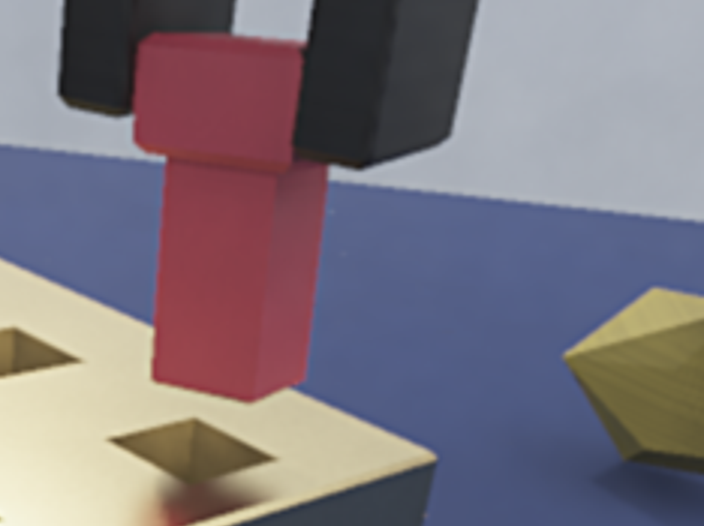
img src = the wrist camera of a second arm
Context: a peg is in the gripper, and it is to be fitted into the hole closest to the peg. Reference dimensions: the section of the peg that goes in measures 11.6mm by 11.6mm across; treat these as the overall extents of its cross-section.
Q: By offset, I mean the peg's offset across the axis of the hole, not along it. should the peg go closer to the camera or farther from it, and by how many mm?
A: closer to the camera, 2.7 mm
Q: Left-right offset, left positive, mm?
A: -2.7 mm
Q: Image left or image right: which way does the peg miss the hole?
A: Image right
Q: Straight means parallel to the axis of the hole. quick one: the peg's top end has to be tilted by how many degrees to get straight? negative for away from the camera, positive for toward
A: +5°
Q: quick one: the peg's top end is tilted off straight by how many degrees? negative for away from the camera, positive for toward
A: -5°
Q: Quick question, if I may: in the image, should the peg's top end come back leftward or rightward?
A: It should come back 2° rightward.
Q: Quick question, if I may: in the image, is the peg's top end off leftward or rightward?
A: It is off 2° leftward.
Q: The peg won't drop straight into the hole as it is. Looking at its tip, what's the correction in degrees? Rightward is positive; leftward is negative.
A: -2°
